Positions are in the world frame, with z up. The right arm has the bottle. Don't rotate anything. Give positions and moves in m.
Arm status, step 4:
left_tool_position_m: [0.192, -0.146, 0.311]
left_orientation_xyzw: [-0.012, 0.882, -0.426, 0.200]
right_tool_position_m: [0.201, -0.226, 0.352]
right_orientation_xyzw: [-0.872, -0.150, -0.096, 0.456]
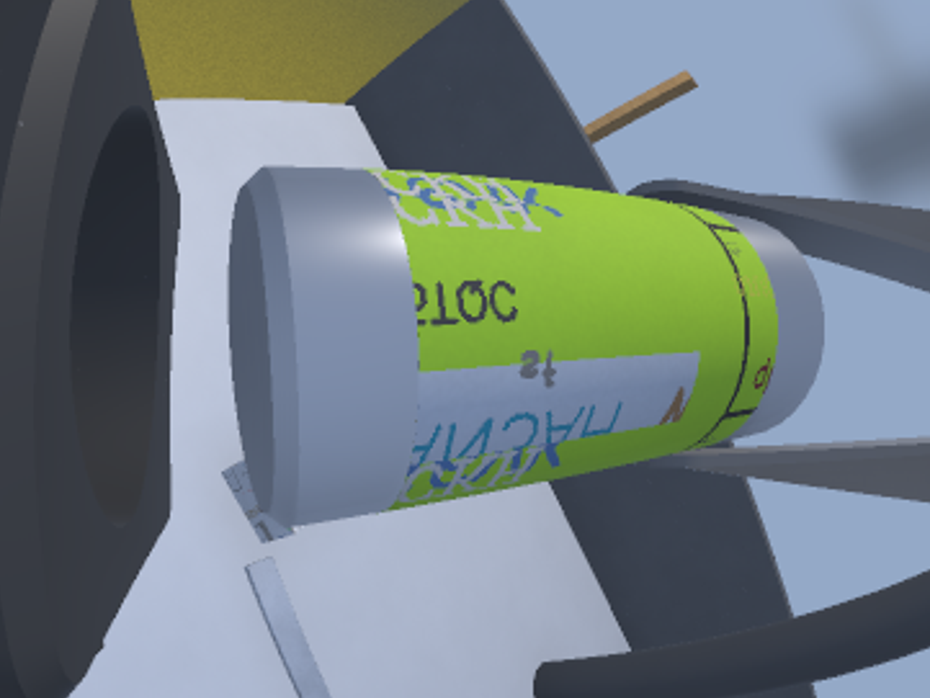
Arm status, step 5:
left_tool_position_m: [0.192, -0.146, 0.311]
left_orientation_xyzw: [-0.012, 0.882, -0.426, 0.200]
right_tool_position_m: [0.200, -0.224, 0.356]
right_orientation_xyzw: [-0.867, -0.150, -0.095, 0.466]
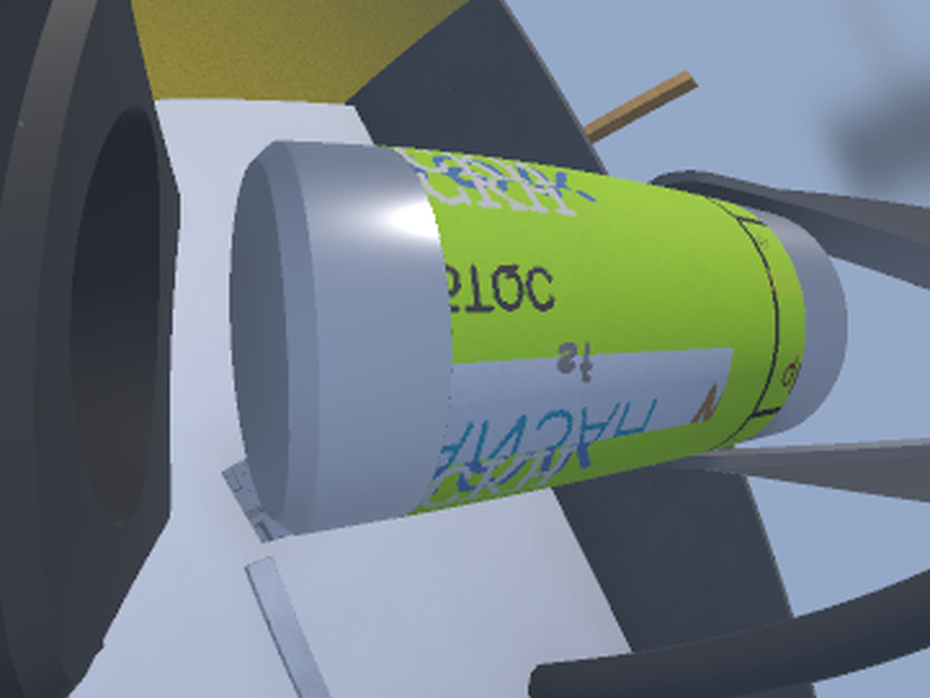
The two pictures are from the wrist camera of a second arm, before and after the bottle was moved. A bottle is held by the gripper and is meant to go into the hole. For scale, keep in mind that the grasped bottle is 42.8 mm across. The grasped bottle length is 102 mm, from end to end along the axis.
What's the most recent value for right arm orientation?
[-0.867, -0.150, -0.095, 0.466]
